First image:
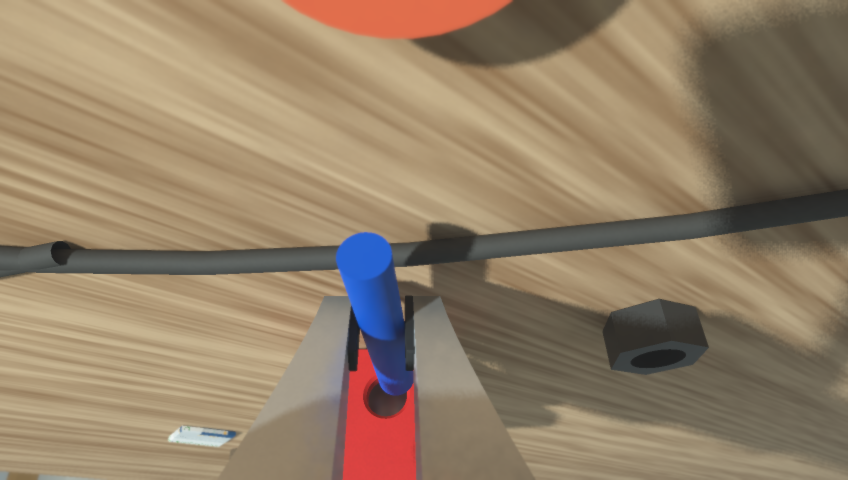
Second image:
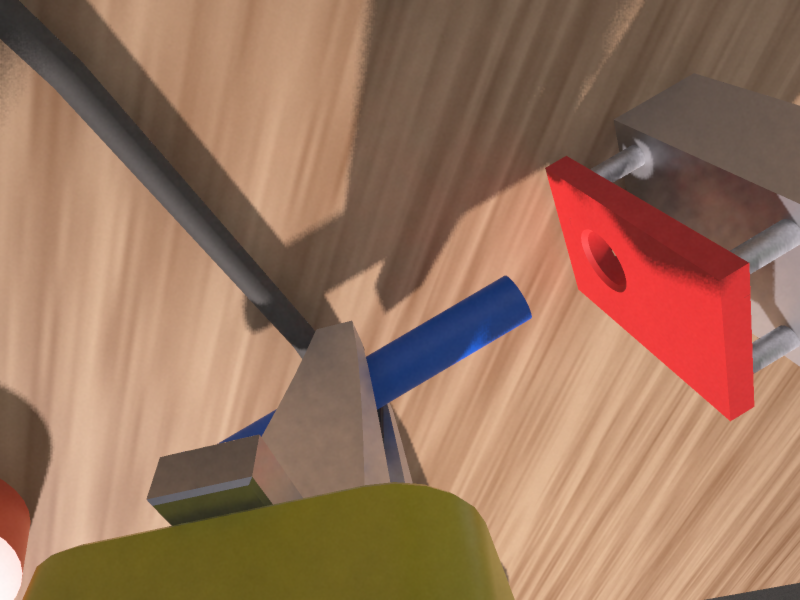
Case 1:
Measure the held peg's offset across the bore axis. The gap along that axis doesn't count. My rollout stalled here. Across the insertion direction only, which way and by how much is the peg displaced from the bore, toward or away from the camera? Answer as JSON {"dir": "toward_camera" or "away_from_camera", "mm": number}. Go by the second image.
{"dir": "toward_camera", "mm": 4.7}

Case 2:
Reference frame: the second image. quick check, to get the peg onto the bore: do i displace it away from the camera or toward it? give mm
away from the camera, 4.7 mm

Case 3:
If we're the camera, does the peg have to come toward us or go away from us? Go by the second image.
away from us

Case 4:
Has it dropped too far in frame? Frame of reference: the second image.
No

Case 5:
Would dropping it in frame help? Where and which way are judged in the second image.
Yes

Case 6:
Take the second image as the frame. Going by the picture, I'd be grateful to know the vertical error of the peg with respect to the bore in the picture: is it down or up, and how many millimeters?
Up, 2.6 mm
